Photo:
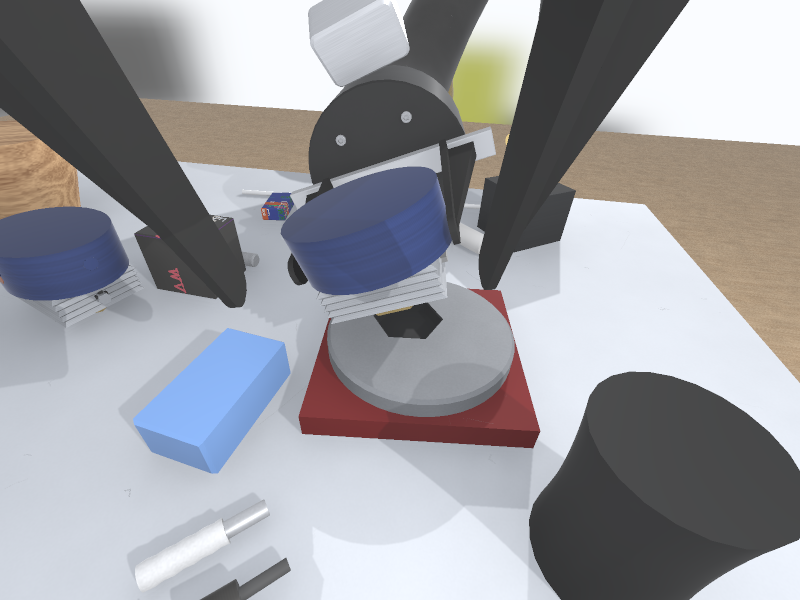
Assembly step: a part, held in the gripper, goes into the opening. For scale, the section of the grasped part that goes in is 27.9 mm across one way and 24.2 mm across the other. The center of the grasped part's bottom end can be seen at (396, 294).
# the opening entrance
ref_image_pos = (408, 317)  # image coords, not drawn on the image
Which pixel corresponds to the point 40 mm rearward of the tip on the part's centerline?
(358, 207)

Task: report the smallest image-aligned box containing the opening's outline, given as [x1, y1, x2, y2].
[376, 299, 439, 337]

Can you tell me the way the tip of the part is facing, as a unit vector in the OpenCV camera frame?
[0.32, 0.75, 0.58]

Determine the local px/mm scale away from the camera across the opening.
1.4

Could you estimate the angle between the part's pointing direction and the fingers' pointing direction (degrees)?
90.0 degrees

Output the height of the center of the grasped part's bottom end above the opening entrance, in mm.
15 mm

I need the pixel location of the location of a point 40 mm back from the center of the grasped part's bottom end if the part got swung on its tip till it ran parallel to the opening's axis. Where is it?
(399, 200)

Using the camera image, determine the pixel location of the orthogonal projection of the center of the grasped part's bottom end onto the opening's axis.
(409, 288)

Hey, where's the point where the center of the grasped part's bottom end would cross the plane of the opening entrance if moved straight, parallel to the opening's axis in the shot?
(395, 322)

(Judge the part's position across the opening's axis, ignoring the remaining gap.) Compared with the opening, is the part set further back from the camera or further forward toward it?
Further forward

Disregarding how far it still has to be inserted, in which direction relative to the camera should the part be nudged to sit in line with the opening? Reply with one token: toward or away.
away

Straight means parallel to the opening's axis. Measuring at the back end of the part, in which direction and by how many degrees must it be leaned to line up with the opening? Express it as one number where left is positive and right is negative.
-20.7°

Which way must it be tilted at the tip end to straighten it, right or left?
left

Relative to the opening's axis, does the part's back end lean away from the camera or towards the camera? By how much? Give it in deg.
Towards, 1.5 degrees

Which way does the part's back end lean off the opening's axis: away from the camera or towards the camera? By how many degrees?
Towards, 1.5 degrees

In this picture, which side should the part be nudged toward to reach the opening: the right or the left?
It should be nudged toward the right.

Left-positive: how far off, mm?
5 mm

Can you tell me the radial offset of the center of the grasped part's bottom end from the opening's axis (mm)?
7 mm

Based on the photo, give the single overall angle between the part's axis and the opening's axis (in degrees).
20.7 degrees
